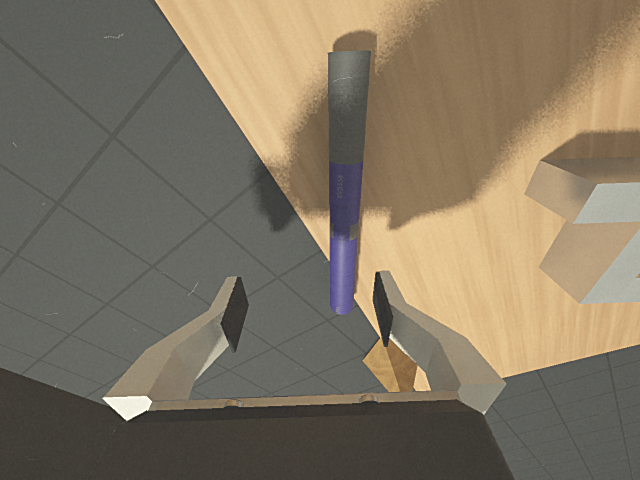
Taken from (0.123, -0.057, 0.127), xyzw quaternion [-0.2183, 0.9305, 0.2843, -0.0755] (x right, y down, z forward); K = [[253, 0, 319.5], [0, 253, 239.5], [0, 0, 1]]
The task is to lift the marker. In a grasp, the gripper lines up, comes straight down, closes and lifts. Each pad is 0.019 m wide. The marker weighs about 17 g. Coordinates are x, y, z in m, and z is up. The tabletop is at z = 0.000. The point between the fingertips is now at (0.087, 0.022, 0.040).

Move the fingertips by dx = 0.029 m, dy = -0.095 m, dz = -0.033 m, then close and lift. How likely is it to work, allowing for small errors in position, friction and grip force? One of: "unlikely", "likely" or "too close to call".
too close to call
